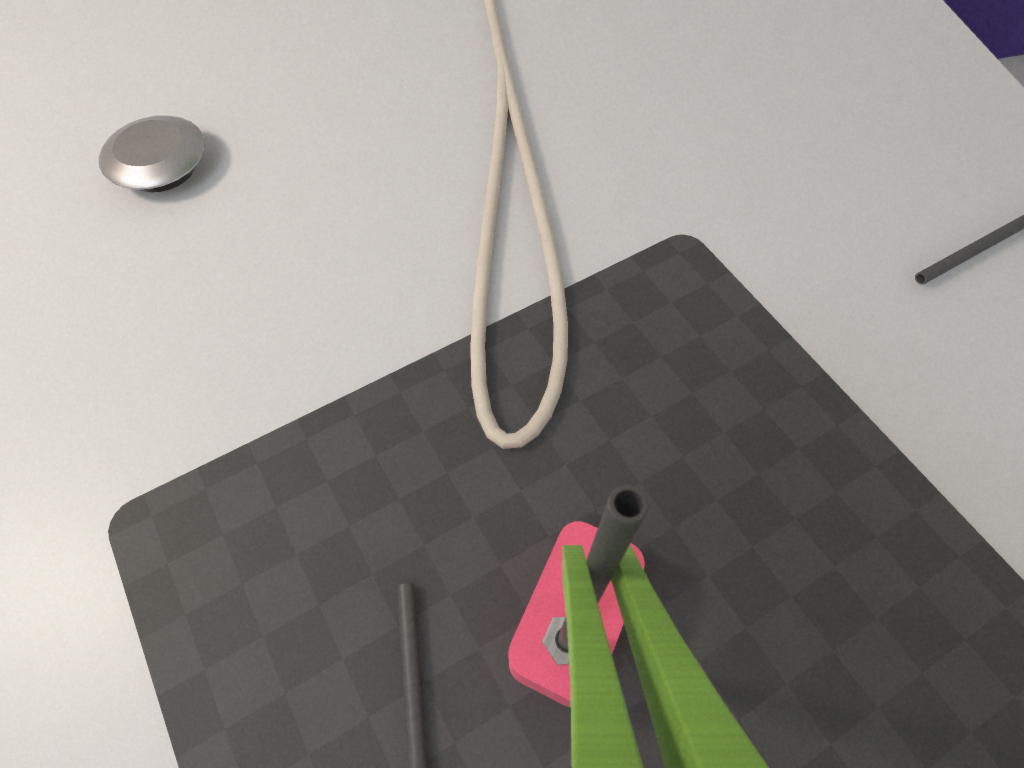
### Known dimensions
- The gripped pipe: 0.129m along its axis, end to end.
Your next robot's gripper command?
It's lined up and straight, so guide it straight in.
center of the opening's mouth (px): (567, 639)
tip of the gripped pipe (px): (567, 638)
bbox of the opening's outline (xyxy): [556, 627, 579, 652]
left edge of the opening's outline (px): (556, 639)
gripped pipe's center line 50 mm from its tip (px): (581, 607)
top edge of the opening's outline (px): (567, 627)
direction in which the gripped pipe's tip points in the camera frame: [0.00, 0.49, 0.87]
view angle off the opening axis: 9°

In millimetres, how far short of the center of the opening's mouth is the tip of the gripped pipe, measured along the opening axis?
Unclear from nearly end-on: probably 0 to 8 mm. A look from the side would help.
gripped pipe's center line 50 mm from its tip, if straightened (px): (582, 608)
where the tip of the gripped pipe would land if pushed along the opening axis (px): (567, 639)
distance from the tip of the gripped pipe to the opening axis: 0 mm
